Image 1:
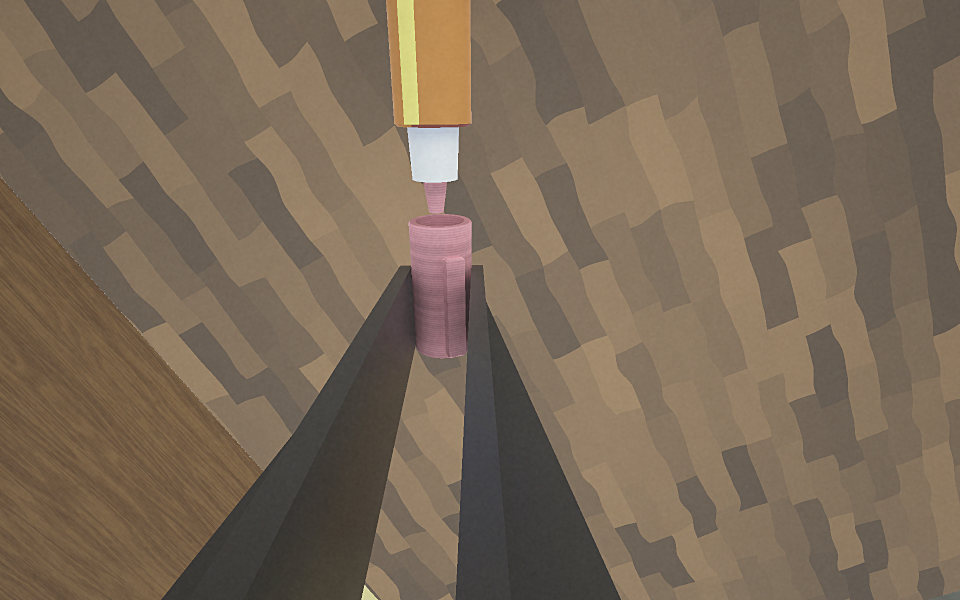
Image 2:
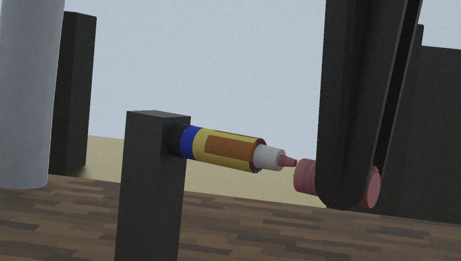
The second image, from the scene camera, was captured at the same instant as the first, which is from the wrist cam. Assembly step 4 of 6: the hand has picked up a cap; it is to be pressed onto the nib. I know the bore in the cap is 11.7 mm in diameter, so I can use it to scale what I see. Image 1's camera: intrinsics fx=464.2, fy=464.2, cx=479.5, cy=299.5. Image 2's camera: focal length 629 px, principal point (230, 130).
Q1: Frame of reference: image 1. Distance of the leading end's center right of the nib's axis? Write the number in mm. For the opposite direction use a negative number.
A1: 0.8

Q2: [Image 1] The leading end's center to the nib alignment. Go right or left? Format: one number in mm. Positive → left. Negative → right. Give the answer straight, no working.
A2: 0.8

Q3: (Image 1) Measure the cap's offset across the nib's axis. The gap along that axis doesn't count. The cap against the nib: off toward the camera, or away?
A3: away

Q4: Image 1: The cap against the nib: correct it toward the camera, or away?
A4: toward the camera

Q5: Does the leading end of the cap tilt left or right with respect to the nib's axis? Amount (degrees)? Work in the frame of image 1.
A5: 0°
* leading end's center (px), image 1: (440, 220)
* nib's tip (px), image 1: (436, 211)
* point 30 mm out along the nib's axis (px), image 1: (440, 329)
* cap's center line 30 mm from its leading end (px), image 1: (443, 332)
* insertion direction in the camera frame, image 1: [0.00, -0.92, -0.39]
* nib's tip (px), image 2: (295, 163)
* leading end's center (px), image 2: (300, 174)
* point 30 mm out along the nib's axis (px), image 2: (359, 176)
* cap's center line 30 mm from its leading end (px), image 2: (365, 188)
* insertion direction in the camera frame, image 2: [-0.84, -0.15, 0.52]
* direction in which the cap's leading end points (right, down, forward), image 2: [-0.84, -0.15, 0.52]
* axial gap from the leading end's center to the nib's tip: 3.1 mm
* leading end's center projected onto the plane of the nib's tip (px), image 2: (294, 173)
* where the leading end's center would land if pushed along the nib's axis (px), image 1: (439, 207)

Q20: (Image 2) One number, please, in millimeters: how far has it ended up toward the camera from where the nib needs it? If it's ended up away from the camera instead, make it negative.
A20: -1.2 mm

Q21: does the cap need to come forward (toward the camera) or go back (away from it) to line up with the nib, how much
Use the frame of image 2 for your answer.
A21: forward, 1.2 mm
